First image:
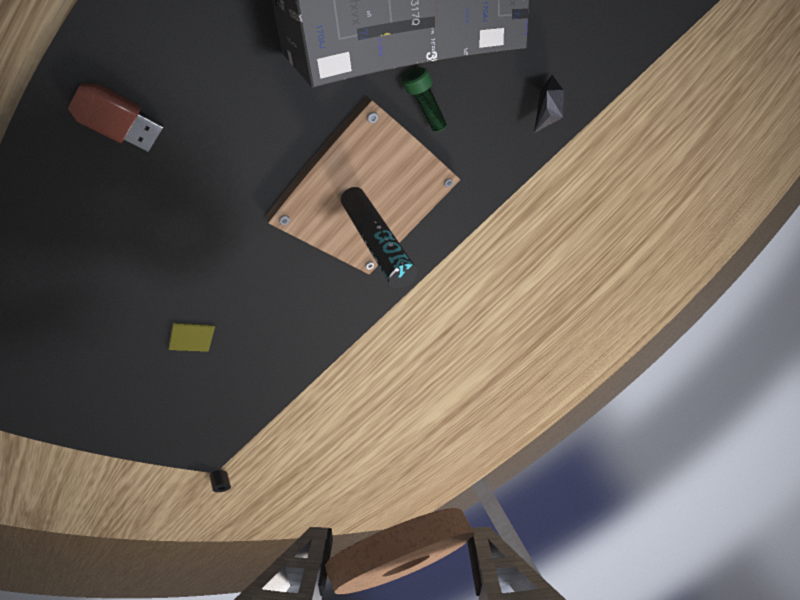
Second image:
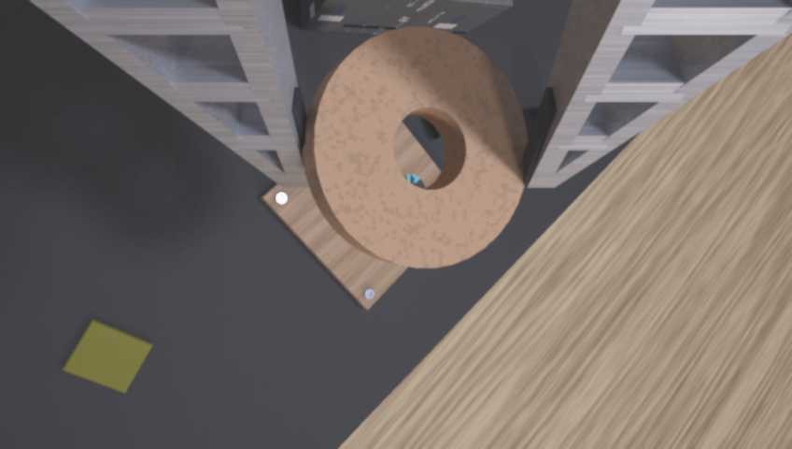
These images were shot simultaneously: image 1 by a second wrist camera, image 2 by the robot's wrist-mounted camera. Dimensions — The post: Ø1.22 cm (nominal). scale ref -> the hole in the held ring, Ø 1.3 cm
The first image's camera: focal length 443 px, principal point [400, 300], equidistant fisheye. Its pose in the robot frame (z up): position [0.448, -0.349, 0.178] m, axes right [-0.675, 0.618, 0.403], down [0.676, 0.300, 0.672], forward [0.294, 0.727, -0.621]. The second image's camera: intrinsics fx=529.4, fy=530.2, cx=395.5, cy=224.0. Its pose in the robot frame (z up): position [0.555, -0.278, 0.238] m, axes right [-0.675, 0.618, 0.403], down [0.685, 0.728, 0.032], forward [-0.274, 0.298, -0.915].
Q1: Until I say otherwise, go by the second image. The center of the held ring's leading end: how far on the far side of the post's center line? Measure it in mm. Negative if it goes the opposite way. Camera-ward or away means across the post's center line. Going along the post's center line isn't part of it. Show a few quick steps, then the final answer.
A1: The second image: leading end at [411, 153], post at [410, 191]
The first image: leading end at [394, 542], post at [403, 276]
Let g be the gap along the axis, d the offset away from the second image's camera, and s the offset downward in the second image
s ≈ -8.8 mm
In the second image it looks 0.5 mm out along the axis: 0.43 g + 0.9 d + 0.05 s = 0.5
In the first image it looks 54.8 mm out along the axis: 0.76 g + 0.18 d + 0.63 s = 54.8
Solving: g = 89.3 mm, d = -41.6 mm
Answer: -41.6
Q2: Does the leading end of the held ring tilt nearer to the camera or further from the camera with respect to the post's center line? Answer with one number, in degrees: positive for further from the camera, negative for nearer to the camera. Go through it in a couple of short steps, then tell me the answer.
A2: If it were straight, the held ring would be seen about 26° from end-on
It's seen about 26° from end-on
Its back end leans 26 - 26 = 0°
Answer: 0
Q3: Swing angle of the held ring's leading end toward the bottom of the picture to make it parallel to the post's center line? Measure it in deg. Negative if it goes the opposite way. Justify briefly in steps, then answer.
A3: Leading end at [411, 153]
10 mm back along its center line: [439, 147]
If it were straight, that would be at [439, 147]
The difference has a component of 0.0 px toward the top of the picture
At about 6.58 px/mm, that's 0.0 / 6.58 = 0.0 mm
Its back end leans asin(0.0 / 10) = 0° that way
Answer: 0
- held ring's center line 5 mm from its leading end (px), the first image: [402, 559]
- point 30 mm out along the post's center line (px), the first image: [438, 332]
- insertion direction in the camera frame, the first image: [-0.40, -0.67, 0.62]
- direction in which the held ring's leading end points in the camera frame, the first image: [-0.40, -0.67, 0.62]
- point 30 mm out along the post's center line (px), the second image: [452, 189]
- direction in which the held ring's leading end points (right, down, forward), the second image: [-0.40, -0.03, 0.91]
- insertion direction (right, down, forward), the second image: [-0.40, -0.03, 0.91]
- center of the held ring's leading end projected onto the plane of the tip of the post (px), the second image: [293, 178]
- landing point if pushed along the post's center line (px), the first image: [295, 302]
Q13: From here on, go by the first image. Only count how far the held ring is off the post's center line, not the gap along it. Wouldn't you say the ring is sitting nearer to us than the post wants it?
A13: Yes
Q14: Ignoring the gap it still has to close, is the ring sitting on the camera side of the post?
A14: Yes
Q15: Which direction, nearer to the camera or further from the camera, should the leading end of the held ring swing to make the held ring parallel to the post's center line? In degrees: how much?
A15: 0°
